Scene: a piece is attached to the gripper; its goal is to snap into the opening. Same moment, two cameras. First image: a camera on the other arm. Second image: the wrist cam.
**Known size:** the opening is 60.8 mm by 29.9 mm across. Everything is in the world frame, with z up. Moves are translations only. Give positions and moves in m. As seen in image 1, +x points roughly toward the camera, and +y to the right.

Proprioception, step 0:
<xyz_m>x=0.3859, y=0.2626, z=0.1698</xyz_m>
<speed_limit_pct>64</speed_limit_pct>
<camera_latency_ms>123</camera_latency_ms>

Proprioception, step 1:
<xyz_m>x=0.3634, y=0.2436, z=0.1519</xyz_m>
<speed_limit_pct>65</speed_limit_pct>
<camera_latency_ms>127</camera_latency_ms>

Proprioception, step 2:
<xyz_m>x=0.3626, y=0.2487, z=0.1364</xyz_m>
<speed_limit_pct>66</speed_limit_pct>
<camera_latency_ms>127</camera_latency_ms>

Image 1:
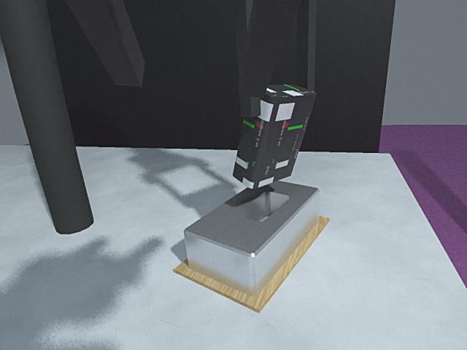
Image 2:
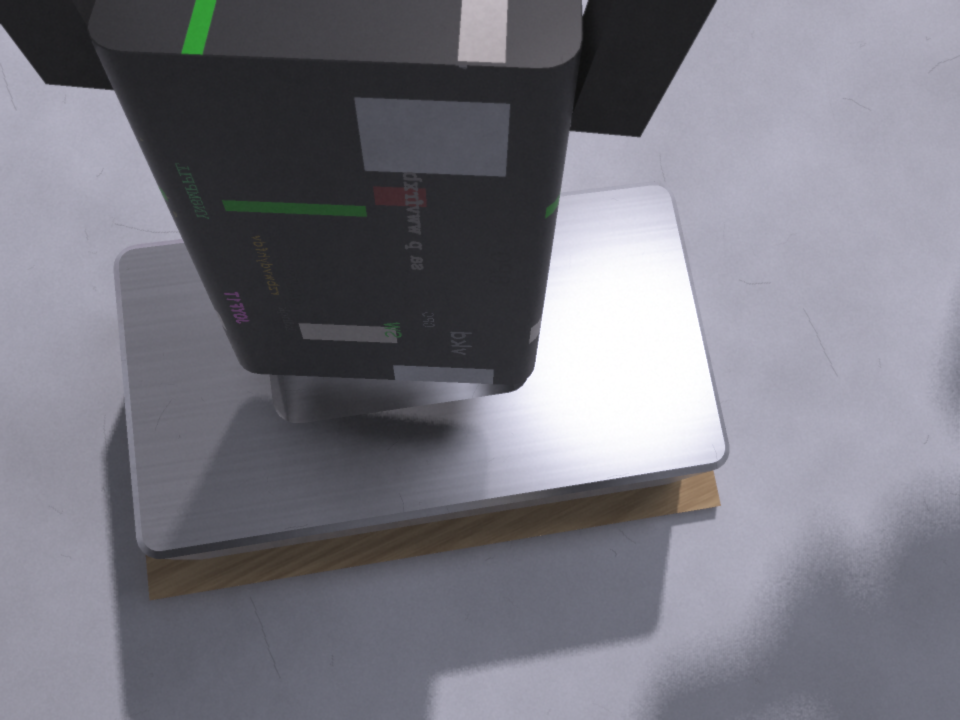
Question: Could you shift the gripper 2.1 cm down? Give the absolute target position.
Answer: x=0.3626, y=0.2487, z=0.1154

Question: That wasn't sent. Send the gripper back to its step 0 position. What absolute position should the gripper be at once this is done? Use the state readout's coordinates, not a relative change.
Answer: x=0.3859, y=0.2626, z=0.1698
